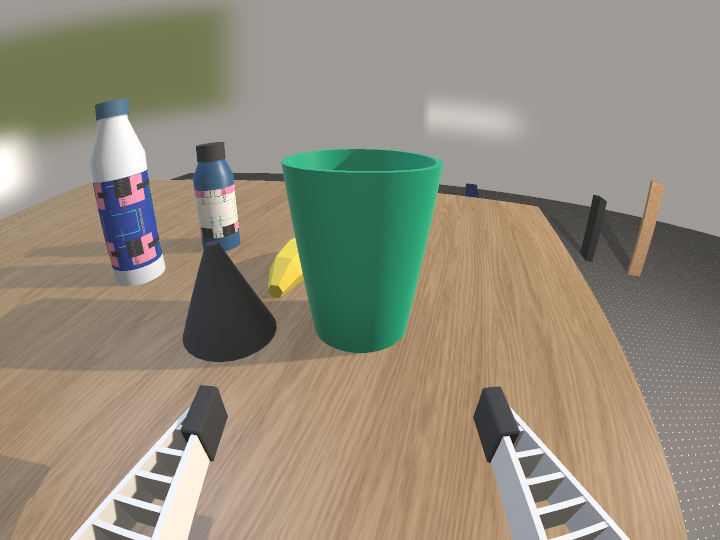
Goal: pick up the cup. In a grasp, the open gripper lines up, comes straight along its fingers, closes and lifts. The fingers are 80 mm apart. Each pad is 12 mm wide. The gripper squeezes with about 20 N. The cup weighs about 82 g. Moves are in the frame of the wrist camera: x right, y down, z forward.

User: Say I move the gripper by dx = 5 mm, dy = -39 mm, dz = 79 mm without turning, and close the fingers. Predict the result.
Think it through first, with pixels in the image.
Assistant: Open fingertips: (285, 275) and (439, 275)
Their height above the table: 49 mm
Way in: clear.
The fingers overlap it by 9 mm from their tips.
They only catch its edge, so the first finger pushes it aside.
Answer: A finger catches its edge, and pushes it aside.
